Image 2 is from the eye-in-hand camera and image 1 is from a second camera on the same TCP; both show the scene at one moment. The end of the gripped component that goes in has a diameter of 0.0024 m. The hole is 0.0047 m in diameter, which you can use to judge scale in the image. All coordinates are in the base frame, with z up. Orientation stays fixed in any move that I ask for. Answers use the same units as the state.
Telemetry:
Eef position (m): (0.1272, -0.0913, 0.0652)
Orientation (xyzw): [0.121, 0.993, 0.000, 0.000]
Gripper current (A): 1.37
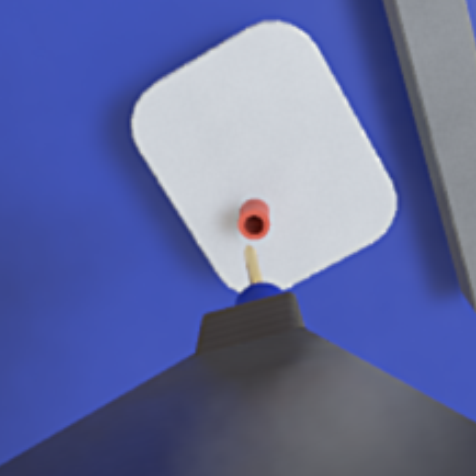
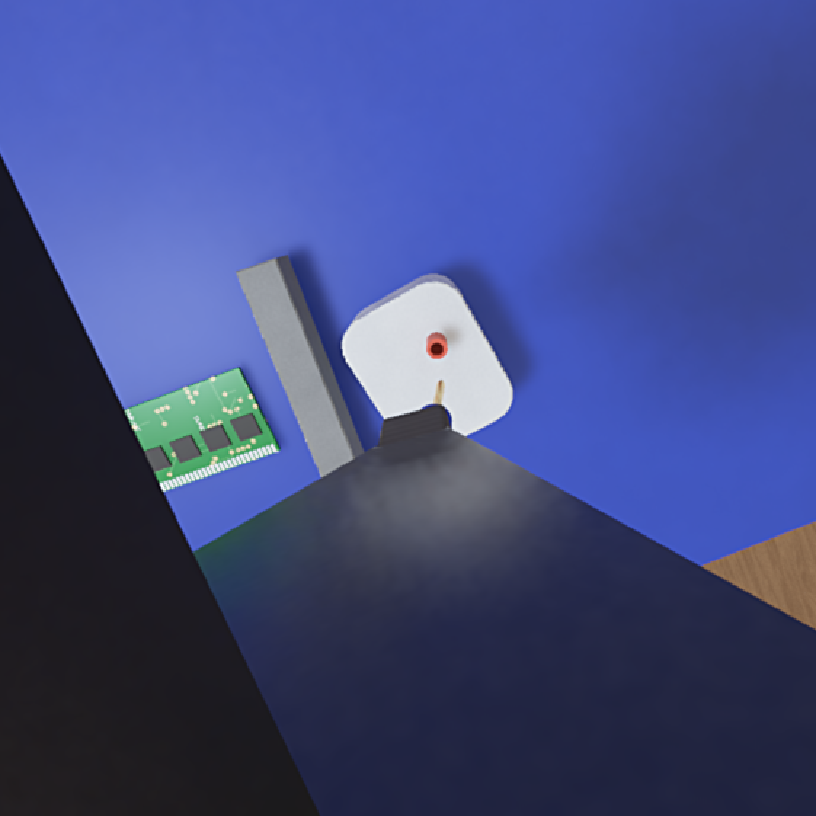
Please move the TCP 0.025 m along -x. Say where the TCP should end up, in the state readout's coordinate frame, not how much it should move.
(0.1022, -0.0913, 0.0652)

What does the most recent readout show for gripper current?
1.37 A
